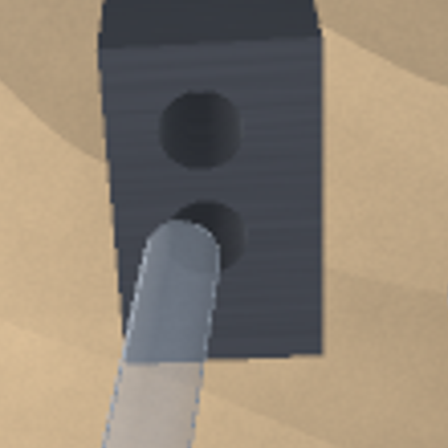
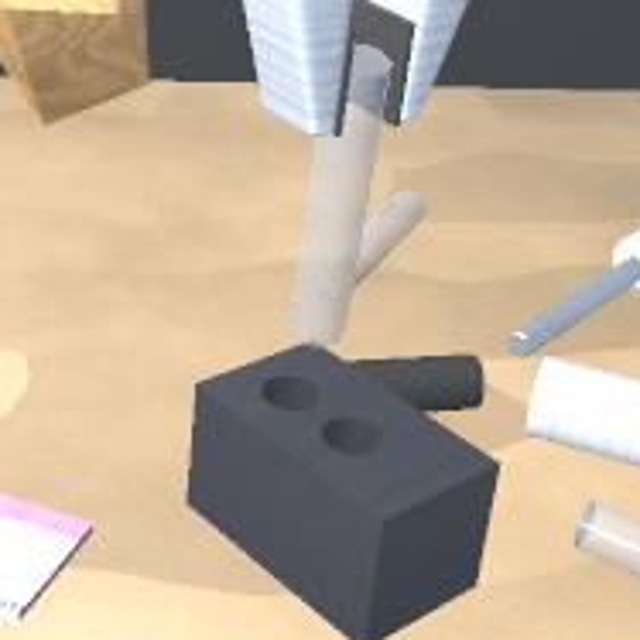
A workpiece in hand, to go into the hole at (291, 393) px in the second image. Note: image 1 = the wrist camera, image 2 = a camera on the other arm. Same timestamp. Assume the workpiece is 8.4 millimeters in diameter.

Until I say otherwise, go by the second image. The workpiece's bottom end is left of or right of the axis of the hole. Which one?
Right
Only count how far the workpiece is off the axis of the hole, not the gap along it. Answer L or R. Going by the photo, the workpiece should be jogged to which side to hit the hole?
L
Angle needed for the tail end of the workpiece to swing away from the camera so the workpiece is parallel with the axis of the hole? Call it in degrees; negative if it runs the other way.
12.0
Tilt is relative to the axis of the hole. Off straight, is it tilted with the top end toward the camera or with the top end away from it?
Top toward
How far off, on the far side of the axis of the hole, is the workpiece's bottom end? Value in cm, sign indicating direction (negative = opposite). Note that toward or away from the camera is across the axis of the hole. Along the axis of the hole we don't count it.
-0.59
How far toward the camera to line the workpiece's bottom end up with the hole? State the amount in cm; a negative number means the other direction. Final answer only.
-0.59
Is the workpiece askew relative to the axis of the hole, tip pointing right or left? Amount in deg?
Left, 1.4 degrees
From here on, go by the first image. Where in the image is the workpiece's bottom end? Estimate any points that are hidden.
(186, 235)
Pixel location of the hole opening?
(201, 130)
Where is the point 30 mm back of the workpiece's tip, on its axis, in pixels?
(149, 431)
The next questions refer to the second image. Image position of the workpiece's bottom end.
(316, 339)
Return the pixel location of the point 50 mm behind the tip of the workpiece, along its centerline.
(359, 64)
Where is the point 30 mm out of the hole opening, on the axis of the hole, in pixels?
(310, 229)
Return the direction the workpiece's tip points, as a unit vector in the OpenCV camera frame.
[-0.11, 0.77, 0.62]
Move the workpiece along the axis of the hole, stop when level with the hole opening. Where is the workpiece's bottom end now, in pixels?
(307, 415)
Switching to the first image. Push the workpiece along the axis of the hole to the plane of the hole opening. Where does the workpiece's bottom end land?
(185, 178)
